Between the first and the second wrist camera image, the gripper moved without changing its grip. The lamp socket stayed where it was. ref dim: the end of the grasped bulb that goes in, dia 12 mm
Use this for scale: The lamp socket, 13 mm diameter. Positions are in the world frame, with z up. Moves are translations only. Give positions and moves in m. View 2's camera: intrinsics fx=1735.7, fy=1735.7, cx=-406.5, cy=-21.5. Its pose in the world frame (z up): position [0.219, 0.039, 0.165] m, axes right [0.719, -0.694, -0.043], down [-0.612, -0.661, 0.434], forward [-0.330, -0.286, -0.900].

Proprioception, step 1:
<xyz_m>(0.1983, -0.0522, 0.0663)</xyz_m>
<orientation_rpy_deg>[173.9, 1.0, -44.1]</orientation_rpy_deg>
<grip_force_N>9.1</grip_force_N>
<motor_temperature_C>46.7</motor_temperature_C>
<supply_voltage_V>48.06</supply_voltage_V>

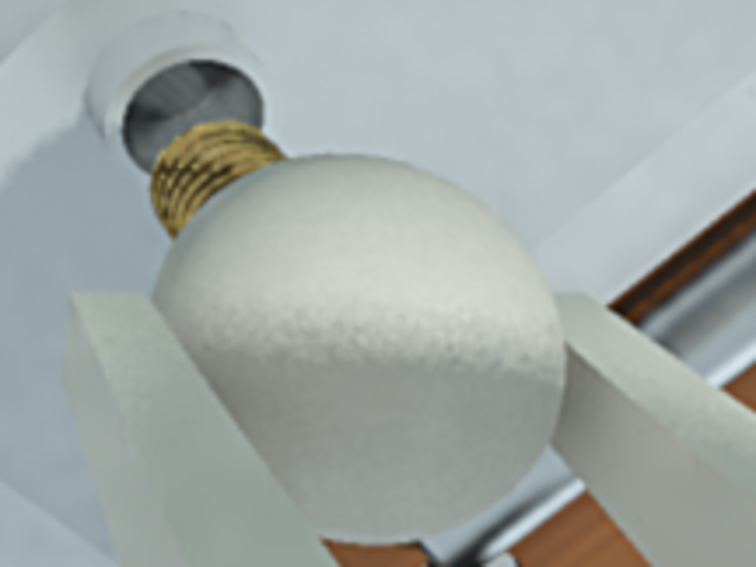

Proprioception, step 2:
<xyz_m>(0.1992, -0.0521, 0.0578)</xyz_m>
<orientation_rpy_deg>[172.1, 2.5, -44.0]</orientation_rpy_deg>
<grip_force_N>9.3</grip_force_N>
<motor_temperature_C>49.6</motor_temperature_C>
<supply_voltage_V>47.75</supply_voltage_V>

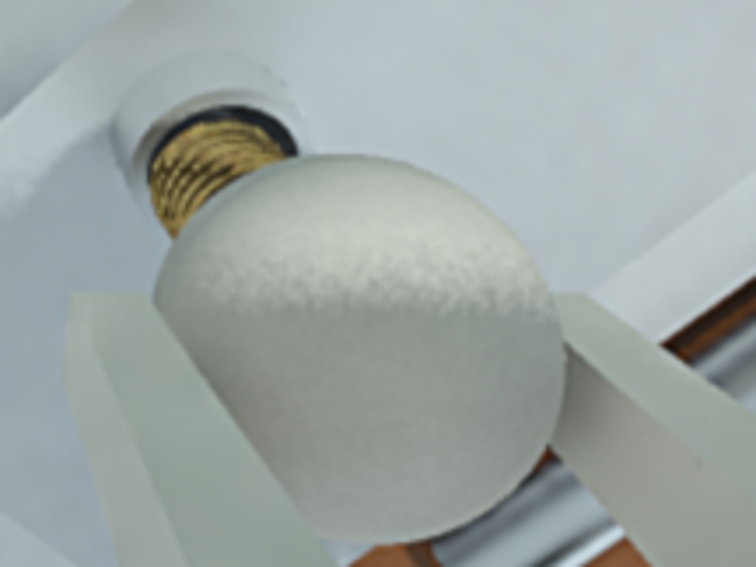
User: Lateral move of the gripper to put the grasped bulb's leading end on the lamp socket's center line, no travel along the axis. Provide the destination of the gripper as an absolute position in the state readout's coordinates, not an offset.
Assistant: (0.2001, -0.0529, 0.0578)
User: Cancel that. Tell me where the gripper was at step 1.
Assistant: (0.1983, -0.0522, 0.0663)
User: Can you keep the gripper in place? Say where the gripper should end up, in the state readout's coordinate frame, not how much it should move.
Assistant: (0.1992, -0.0521, 0.0578)
